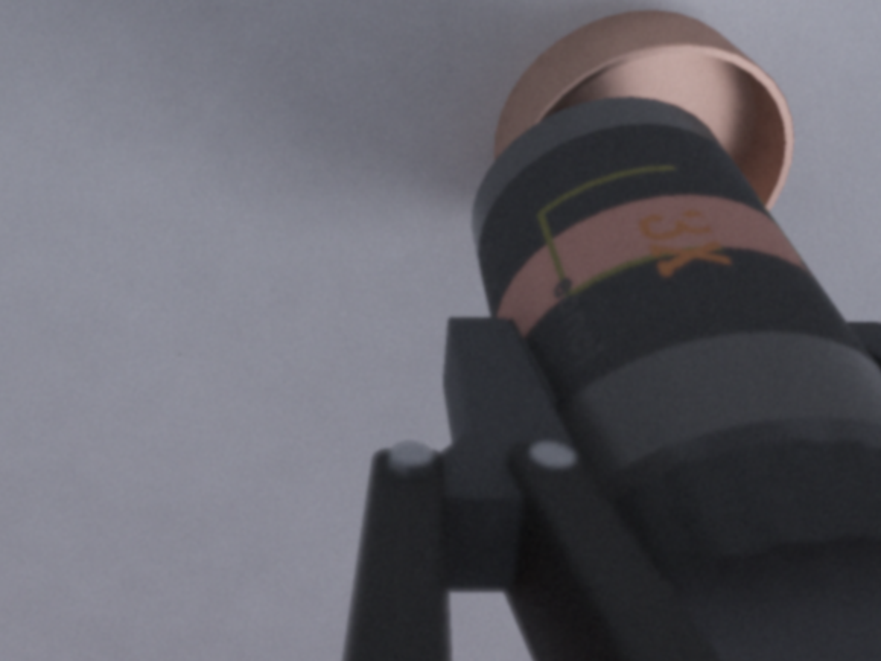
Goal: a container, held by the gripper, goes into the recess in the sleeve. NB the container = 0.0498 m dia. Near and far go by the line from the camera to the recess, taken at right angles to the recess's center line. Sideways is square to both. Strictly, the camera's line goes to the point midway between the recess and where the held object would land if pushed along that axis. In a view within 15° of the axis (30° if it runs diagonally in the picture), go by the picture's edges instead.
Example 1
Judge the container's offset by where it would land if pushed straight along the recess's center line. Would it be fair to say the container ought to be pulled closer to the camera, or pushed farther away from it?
pushed
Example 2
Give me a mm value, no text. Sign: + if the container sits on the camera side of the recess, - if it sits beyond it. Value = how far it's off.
9.1
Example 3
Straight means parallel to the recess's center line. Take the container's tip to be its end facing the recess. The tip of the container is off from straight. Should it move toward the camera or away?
away
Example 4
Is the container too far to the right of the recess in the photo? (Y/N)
N
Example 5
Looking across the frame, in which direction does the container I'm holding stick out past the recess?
To the left.
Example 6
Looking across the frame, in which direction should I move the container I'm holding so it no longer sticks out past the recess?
To the right.
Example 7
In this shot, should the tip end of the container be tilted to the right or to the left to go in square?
It should be tilted to the left.
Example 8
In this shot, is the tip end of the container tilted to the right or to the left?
It's tilted to the right.
